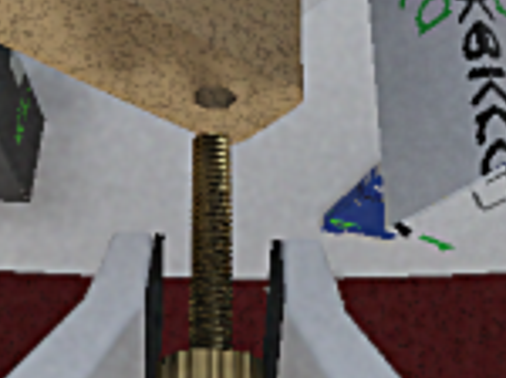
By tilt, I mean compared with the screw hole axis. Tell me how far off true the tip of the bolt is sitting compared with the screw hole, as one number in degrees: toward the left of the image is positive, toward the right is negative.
2°
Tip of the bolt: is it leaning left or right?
Left.
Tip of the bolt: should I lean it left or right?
Right.
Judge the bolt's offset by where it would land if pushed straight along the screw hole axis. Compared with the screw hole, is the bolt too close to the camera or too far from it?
Too far
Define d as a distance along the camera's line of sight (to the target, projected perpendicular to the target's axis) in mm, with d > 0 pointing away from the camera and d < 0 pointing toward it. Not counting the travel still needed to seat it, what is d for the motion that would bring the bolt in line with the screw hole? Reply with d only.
-3
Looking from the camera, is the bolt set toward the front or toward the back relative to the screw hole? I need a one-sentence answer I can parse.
It is set toward the back.
